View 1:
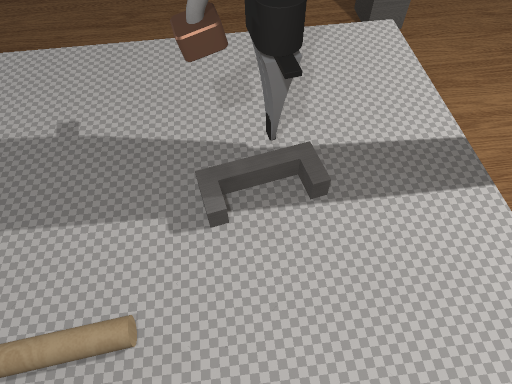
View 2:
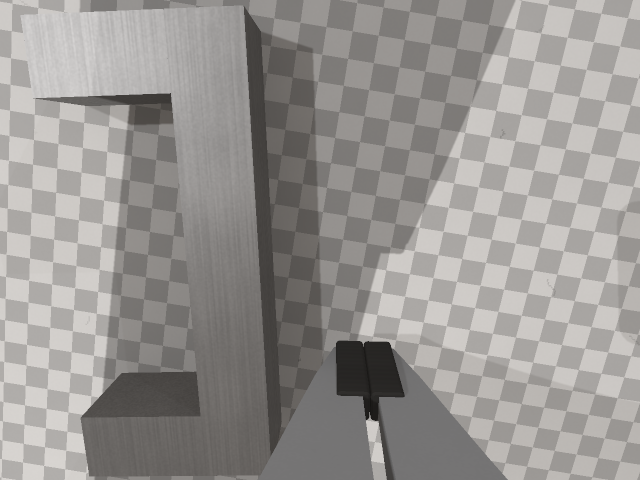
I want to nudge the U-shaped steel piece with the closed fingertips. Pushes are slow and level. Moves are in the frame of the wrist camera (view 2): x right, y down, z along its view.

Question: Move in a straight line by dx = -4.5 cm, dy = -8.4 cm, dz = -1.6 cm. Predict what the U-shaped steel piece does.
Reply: It slides, and turns counterclockwise by about 10° (seen from above).

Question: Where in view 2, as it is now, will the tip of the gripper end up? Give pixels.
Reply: (202, 57)

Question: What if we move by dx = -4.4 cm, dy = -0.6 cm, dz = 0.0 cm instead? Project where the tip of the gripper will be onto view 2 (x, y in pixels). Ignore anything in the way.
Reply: (220, 333)

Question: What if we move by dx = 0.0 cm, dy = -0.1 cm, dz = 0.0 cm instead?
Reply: (362, 350)

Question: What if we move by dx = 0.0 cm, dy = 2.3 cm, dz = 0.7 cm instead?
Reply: (361, 420)
